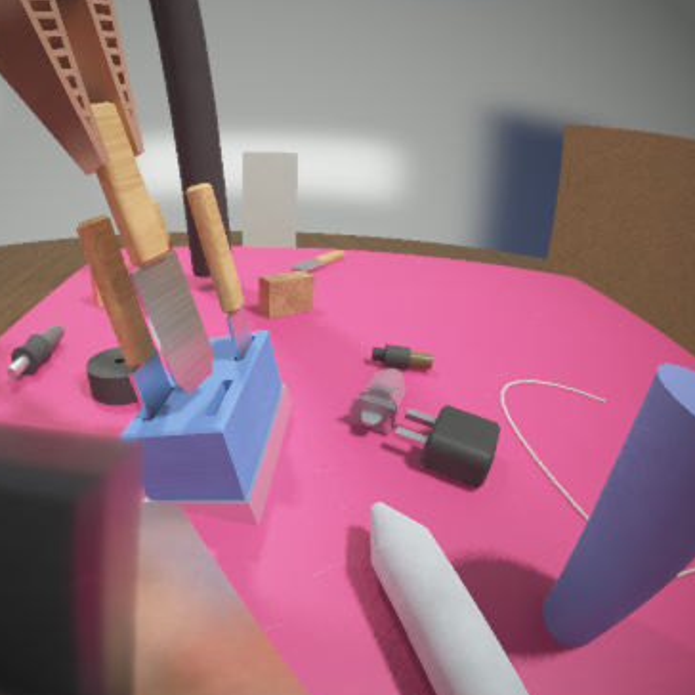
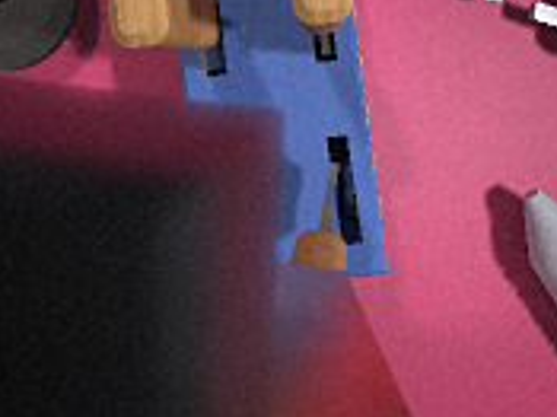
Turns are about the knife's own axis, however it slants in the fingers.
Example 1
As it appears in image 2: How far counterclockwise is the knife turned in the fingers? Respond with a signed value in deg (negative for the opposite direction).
-5
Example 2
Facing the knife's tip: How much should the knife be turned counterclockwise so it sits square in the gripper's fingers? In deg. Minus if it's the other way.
-5
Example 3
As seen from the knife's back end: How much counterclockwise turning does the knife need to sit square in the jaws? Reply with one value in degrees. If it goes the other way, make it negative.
+5
